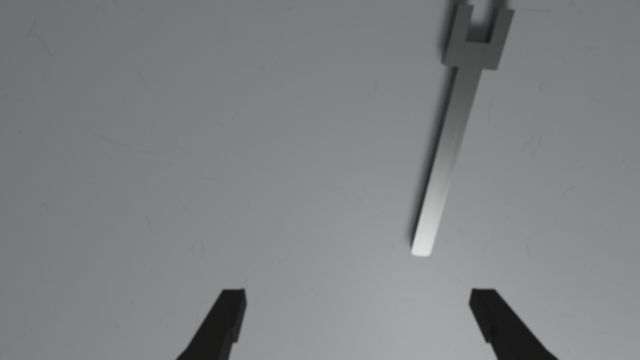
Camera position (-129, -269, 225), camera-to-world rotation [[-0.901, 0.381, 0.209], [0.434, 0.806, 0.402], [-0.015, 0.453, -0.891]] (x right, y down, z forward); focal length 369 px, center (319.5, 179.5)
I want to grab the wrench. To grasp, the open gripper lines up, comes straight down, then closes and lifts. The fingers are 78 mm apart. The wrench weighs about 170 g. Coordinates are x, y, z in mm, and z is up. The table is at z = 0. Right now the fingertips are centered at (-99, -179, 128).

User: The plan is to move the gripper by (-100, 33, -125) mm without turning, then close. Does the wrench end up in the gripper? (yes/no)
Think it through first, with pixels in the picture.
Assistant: Open fingertips: (447, 137) and (571, 135)
Their height above the table: 3 mm
Way in: a finger hits the wrench at (448, 134).
Answer: no

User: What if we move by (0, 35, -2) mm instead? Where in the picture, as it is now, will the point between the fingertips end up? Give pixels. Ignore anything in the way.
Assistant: (391, 352)

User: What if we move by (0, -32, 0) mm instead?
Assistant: (317, 226)

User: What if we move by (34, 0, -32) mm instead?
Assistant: (282, 267)

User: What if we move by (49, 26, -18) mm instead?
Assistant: (277, 338)

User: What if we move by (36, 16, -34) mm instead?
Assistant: (295, 290)

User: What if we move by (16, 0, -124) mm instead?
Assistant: (321, 165)

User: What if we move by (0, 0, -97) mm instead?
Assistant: (344, 174)

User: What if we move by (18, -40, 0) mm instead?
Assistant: (256, 228)
